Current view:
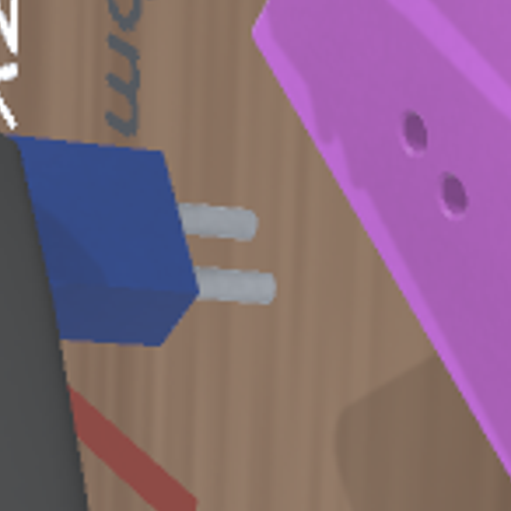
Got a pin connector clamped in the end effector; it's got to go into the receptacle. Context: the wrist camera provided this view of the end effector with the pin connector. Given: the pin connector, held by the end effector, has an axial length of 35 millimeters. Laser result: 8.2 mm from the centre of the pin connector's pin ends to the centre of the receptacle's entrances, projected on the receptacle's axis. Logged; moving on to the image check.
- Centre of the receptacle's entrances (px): (431, 164)
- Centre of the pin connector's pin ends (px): (258, 256)
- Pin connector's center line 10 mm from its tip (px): (127, 244)
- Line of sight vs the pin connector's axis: 60°
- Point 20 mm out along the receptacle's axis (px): (174, 222)
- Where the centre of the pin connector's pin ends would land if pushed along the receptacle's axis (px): (356, 232)
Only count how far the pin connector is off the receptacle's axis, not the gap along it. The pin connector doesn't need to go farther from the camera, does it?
No, it doesn't.
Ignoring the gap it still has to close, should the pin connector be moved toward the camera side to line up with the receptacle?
Yes
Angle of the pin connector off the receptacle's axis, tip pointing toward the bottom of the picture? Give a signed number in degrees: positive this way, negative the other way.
16
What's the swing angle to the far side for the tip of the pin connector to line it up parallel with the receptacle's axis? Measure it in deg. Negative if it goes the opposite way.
1
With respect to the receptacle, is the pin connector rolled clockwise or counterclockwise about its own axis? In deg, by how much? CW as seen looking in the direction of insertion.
0°
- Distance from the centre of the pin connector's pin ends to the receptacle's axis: 1.1 cm
